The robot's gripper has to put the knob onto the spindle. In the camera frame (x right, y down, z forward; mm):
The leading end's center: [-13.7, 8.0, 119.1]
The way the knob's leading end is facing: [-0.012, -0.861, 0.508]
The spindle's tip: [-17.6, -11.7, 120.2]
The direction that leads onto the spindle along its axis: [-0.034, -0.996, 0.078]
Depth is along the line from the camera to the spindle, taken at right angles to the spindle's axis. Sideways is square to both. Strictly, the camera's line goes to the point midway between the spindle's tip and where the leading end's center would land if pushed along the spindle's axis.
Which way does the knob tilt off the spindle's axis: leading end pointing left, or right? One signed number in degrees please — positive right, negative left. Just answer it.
+4

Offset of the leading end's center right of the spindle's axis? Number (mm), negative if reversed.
+3.3

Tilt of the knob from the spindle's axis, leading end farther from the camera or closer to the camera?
farther
